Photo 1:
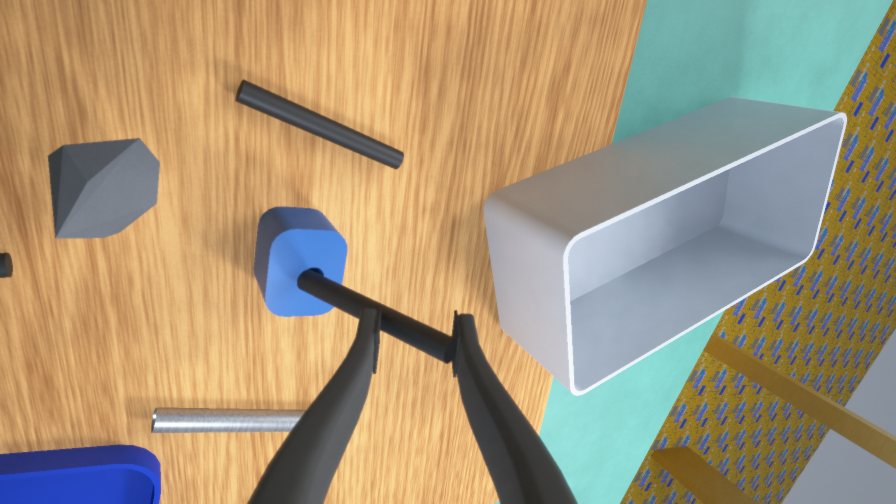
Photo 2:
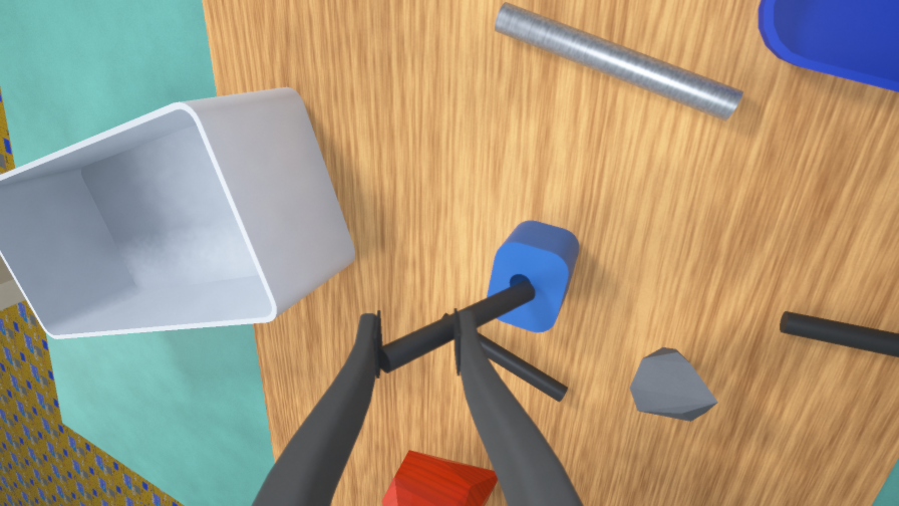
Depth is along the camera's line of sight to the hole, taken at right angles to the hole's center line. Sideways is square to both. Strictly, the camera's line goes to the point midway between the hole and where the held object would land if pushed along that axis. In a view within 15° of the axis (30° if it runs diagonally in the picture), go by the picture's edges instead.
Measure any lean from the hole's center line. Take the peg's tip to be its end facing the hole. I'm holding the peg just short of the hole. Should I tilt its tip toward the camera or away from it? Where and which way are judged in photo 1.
Away from the camera.
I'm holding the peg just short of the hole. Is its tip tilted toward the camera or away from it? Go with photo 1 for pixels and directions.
Toward the camera.
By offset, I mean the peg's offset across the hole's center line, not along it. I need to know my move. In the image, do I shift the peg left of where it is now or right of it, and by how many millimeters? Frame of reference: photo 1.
Right of it, 3 mm
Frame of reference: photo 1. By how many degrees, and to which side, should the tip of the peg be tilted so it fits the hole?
23° to the right
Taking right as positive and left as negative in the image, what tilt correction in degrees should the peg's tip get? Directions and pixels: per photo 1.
23°
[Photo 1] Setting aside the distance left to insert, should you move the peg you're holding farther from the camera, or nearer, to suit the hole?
Farther
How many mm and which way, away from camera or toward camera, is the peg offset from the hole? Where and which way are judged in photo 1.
2 mm toward the camera.
